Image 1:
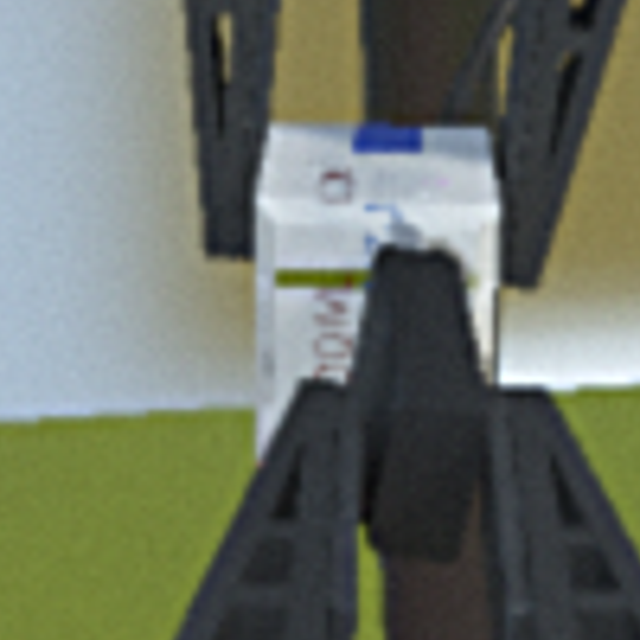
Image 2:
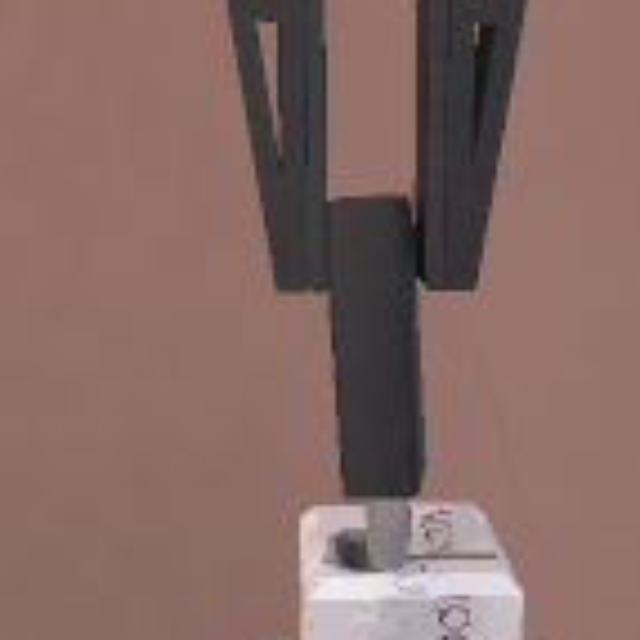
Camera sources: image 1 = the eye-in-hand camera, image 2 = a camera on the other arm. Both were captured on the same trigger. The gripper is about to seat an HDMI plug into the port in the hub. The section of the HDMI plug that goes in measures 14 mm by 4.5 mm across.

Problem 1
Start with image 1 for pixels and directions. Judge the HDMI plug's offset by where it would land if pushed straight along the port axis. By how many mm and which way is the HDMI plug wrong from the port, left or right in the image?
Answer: 4 mm left

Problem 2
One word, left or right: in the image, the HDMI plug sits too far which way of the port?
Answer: left

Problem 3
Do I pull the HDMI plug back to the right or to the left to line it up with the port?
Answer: right

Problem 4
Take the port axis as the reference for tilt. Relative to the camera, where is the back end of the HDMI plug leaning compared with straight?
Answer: Away from the camera

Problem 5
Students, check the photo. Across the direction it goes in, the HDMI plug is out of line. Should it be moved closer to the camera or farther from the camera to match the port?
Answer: Farther

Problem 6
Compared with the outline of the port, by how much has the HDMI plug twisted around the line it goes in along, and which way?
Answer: Clockwise, 9.6°.

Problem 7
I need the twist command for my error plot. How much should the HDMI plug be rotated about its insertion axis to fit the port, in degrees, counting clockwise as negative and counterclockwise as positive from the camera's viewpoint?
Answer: 9.6°

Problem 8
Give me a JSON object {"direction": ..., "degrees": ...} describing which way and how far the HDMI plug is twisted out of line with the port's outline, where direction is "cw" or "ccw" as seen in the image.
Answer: {"direction": "cw", "degrees": 9.6}

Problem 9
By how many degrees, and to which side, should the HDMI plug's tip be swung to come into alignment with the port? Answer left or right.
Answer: 3.2 degrees, right
